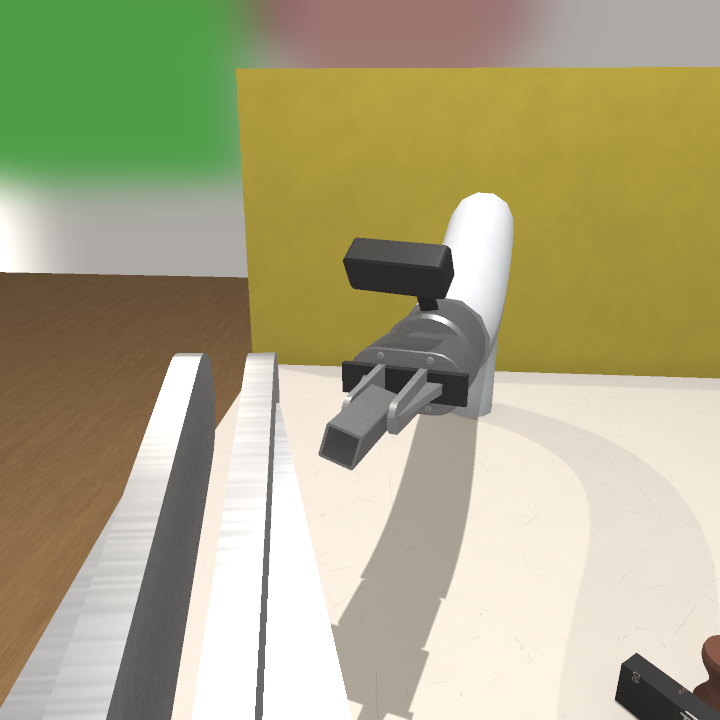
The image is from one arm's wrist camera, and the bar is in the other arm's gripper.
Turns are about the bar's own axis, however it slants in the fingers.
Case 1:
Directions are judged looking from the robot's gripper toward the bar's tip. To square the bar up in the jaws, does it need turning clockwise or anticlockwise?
Clockwise
